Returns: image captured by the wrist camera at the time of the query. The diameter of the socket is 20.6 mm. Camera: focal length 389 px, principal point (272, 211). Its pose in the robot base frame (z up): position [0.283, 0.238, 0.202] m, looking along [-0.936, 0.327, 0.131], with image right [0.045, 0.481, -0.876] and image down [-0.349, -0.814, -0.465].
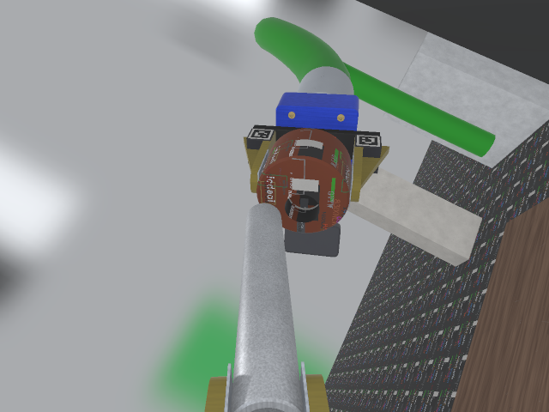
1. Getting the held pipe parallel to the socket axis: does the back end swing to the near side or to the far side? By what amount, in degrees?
Far side, 16°
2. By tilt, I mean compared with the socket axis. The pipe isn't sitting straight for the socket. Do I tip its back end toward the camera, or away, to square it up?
Away
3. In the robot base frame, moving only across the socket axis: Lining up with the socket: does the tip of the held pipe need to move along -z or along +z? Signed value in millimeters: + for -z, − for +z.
+18.6
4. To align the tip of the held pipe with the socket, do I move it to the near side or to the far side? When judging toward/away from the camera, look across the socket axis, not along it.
Near side
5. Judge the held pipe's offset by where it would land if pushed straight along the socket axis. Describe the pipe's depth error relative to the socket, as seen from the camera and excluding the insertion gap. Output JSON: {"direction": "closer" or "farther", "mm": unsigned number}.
{"direction": "farther", "mm": 4.9}
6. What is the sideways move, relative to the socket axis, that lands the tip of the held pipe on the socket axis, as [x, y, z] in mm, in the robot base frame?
[3.8, 7.1, -18.6]
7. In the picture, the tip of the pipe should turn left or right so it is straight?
right
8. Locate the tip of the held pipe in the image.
(263, 219)
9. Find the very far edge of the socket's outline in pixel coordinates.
(297, 221)
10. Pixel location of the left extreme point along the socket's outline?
(285, 204)
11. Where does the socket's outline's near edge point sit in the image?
(306, 195)
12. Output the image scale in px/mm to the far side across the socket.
1.4
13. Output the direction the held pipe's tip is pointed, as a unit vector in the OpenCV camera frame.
[-0.03, -0.40, 0.92]
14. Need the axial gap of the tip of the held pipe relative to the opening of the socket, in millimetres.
12.7 mm
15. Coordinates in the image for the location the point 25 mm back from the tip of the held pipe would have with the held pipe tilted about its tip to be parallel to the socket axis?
(254, 248)
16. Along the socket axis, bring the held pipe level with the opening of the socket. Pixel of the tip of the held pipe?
(268, 206)
